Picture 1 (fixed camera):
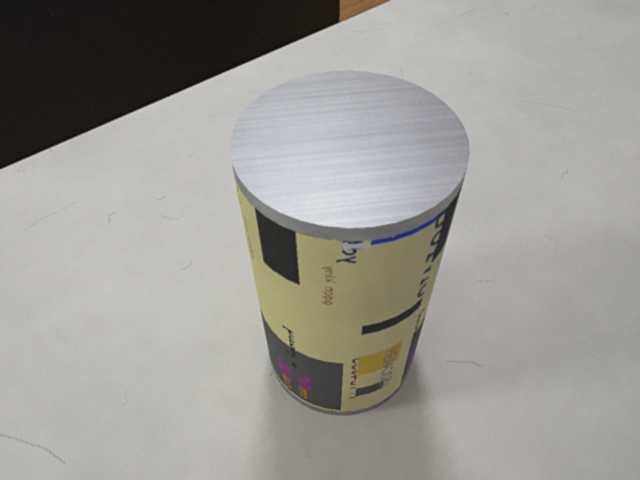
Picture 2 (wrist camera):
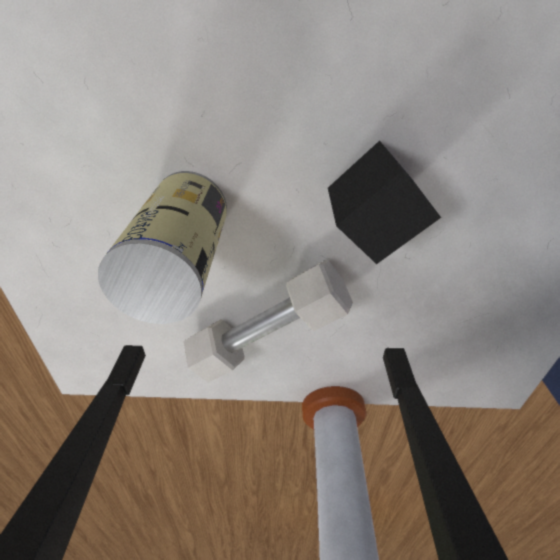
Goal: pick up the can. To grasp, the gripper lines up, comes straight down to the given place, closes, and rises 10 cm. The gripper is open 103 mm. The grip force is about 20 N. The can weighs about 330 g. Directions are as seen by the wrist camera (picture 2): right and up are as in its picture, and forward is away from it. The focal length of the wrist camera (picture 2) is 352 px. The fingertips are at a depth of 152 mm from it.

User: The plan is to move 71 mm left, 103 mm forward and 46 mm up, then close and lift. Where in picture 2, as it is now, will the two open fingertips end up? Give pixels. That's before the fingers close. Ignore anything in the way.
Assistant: (101, 258) and (242, 258)

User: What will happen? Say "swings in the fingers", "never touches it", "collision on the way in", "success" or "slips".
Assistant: success

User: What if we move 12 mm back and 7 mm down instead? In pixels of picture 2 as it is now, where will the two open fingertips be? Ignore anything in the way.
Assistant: (133, 372) and (391, 375)

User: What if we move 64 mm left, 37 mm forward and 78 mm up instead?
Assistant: (52, 192) and (243, 192)

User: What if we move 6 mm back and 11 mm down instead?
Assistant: (138, 379) and (388, 382)

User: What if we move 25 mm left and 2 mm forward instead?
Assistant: (88, 349) and (323, 352)

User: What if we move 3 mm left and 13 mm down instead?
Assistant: (137, 380) and (376, 383)

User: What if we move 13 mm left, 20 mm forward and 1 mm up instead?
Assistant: (132, 340) and (343, 342)
